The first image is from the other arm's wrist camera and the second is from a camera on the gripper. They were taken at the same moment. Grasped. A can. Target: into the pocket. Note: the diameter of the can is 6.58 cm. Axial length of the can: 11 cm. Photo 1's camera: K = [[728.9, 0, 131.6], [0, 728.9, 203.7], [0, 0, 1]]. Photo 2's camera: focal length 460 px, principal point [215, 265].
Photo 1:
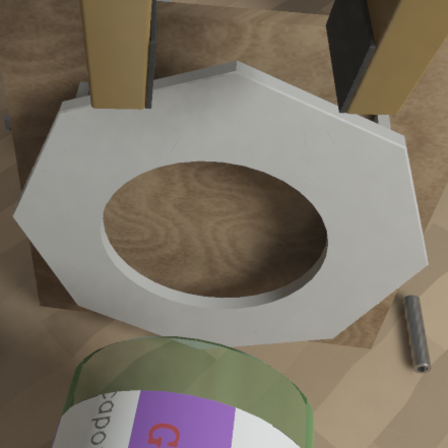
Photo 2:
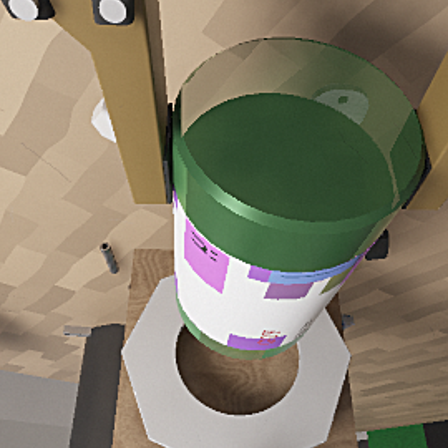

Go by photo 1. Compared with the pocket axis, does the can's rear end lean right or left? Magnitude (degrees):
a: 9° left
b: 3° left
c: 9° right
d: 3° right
b

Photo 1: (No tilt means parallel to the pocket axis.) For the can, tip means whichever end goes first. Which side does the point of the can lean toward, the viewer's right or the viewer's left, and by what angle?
The viewer's right, 3°

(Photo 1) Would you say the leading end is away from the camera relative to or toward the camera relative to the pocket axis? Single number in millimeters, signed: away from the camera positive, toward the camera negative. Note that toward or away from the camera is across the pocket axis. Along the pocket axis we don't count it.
13.6

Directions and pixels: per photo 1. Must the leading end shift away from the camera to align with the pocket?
No

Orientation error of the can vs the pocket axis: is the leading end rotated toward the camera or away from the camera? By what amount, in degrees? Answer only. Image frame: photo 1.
2° away

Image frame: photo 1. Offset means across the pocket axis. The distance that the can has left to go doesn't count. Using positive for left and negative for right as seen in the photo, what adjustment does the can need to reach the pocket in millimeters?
-1.1 mm

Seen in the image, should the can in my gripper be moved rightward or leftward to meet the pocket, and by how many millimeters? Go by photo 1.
Rightward, 1.1 mm
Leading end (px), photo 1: [190, 403]
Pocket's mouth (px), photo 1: [211, 243]
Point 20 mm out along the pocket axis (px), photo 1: [205, 297]
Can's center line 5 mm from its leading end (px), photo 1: [187, 419]
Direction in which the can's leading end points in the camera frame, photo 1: [0.20, -0.70, 0.68]
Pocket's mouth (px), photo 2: [238, 350]
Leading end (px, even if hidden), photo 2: [245, 291]
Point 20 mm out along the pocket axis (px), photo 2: [240, 338]
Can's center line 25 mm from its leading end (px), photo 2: [253, 268]
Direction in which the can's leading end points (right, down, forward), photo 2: [-0.07, 0.45, 0.89]
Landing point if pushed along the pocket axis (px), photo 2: [239, 327]
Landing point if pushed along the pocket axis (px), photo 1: [204, 270]

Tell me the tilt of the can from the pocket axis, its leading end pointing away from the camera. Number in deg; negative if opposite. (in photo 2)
1
